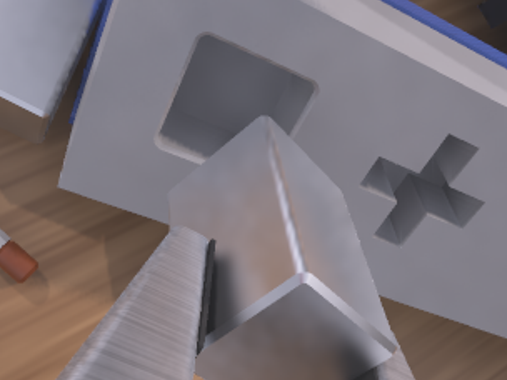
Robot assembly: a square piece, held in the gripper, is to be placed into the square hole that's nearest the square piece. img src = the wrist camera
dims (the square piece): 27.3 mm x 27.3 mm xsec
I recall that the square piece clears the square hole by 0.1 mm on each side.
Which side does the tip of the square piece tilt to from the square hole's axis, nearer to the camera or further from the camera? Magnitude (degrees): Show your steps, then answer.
If it were straight, the square piece would be seen about 34° from end-on
It's seen about 37° from end-on
Its back end leans 37 - 34 = 3° further from the camera, so its tip points nearer to the camera
=> Nearer, 3 deg

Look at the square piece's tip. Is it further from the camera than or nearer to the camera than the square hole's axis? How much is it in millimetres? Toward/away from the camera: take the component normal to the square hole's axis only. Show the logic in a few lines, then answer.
Tip at [256, 192], square hole at [235, 115]
Gap along the axis ≈ 19.6 mm
Pushed straight in, it lands at [250, 144]
Its miss has a component of 29.9 px further from the camera
Scale that way ≈ 3.97 px/mm
Offset = 29.9 / 3.97 = 7.5 mm
=> Further, 7.5 mm

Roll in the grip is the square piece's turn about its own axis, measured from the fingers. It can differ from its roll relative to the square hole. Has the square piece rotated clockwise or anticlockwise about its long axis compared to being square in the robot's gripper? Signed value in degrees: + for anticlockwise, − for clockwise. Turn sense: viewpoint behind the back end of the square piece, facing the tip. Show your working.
Across its tip, its midline runs from [212, 225] to [302, 156]
Square in the fingers, that would run from [226, 233] to [288, 146]
So it's rolled about 18° clockwise
=> -18

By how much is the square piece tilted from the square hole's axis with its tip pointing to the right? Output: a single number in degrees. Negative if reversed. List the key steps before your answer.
Tip at [256, 192]
30 mm back along its center line: [276, 291]
If it were straight, that would be at [268, 287]
The difference has a component of 7.5 px to the right
At about 5.58 px/mm, that's 7.5 / 5.58 = 1.3 mm
Its back end leans asin(1.3 / 30) = 2° that way, so its tip points to the left
=> -2

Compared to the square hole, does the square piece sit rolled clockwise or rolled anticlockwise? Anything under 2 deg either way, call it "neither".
Clockwise

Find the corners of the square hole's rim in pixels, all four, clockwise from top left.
[202, 33], [318, 87], [262, 184], [155, 143]

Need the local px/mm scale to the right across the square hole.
4.5

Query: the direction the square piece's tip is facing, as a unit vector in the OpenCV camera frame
[-0.14, -0.72, 0.68]

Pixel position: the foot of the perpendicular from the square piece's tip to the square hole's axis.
[240, 162]
